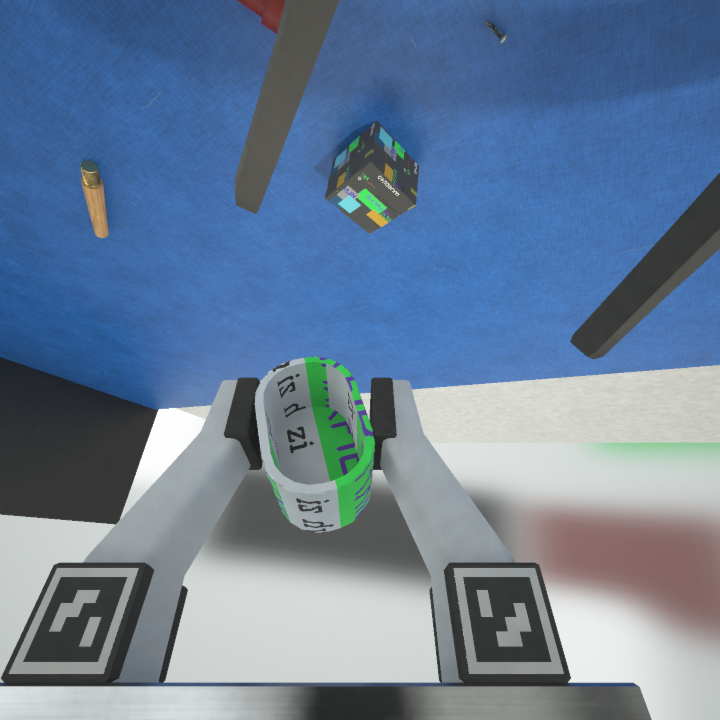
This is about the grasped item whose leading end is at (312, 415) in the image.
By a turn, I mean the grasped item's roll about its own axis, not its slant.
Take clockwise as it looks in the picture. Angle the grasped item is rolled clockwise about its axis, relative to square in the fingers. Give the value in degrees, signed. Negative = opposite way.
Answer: -16
